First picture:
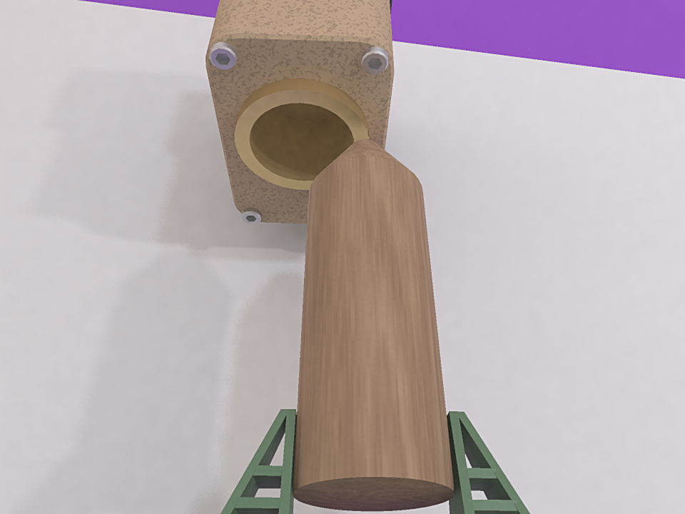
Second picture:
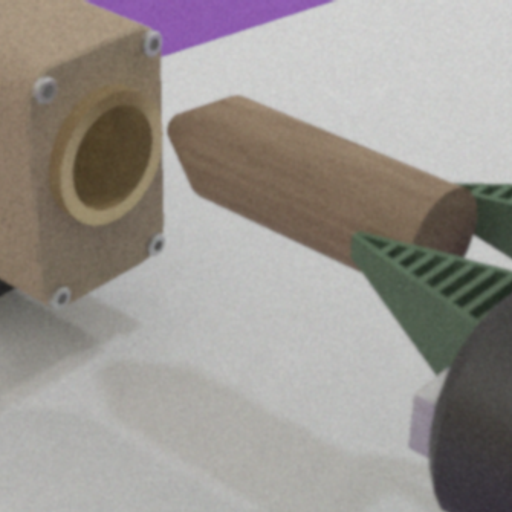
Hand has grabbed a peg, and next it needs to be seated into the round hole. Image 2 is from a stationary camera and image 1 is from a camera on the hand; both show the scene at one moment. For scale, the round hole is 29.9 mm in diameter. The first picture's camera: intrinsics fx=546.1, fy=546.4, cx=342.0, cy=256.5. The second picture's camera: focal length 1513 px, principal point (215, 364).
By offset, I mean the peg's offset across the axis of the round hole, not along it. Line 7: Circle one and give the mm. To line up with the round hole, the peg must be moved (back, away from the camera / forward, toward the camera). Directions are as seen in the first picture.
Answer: Back, away from the camera, 5.5 mm

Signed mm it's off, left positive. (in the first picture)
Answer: -17.3 mm
